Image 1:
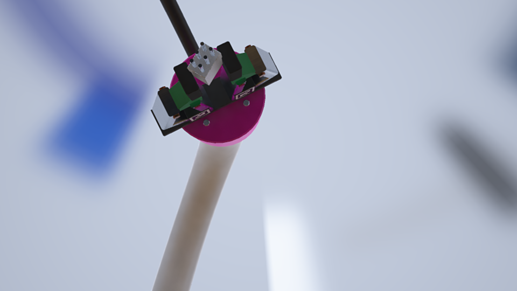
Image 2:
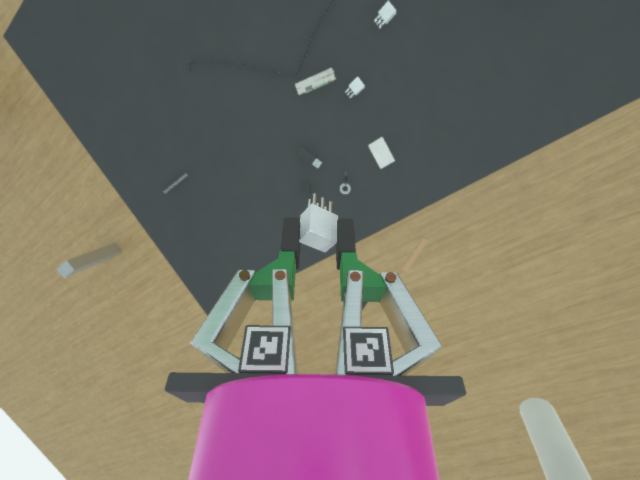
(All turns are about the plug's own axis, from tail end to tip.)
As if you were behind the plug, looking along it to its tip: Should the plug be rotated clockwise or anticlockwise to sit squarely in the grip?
anticlockwise

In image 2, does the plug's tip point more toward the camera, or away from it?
away

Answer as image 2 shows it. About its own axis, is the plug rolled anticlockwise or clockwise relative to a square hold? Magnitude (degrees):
clockwise, 32°

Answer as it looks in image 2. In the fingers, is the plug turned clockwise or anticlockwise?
clockwise

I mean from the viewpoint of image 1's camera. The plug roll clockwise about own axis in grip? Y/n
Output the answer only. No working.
no
